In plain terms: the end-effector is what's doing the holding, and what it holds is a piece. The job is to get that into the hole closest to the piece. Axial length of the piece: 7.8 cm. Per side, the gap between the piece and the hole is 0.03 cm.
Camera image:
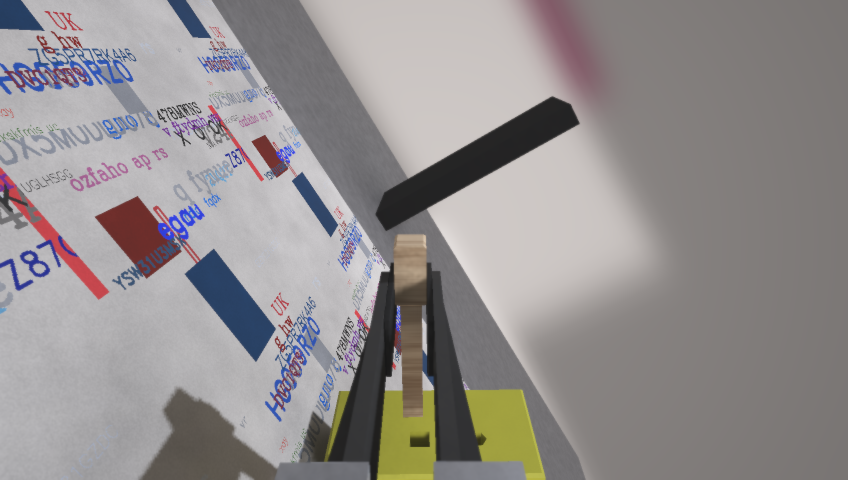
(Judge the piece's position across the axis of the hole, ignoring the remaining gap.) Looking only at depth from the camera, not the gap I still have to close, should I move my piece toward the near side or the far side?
Toward the far side.
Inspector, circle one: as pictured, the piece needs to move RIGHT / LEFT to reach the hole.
Right
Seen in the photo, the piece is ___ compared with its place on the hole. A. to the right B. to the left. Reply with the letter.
B
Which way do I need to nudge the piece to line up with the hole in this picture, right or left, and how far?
Right, 2.6 mm
